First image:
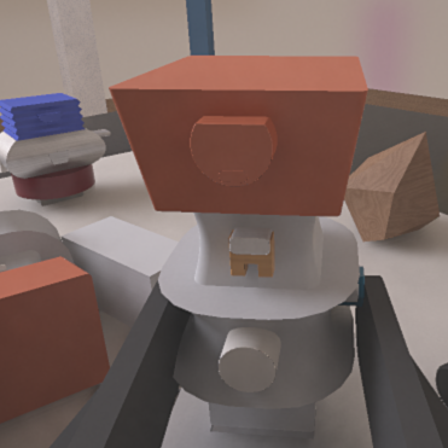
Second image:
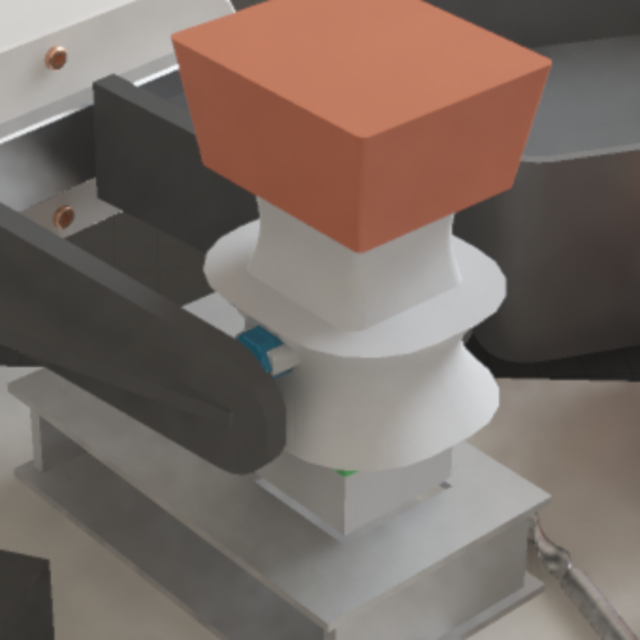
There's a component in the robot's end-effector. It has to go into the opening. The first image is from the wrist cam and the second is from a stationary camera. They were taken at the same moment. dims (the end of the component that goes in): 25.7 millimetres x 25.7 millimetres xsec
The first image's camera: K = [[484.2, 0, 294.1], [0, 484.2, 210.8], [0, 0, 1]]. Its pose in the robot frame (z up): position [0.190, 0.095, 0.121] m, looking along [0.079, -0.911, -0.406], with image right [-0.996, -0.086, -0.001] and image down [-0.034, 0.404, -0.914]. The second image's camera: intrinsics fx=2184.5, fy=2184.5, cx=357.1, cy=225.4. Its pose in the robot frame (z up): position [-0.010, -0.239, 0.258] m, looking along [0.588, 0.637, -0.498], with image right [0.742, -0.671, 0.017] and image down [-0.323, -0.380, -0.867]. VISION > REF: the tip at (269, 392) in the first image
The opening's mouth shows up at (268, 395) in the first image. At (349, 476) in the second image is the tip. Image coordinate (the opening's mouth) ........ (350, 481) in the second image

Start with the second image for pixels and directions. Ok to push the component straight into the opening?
Yes. It's lined up and straight, so push it straight in.
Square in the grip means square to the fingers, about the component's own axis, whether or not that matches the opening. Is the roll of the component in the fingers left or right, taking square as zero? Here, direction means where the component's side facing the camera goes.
Left
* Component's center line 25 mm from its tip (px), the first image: (266, 315)
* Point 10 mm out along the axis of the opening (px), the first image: (267, 366)
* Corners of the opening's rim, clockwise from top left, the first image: (231, 360), (318, 365), (314, 438), (209, 431)
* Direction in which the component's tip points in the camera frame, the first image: [0.01, 0.91, 0.41]
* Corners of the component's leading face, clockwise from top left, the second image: (254, 471), (354, 421), (445, 480), (344, 535)
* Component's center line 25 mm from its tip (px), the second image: (352, 360)
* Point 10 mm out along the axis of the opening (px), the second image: (351, 436)
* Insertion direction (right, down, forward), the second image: [-0.02, 0.87, 0.50]
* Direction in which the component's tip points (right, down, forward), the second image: [-0.02, 0.87, 0.50]
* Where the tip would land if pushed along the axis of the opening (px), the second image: (349, 481)
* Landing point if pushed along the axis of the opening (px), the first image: (269, 395)
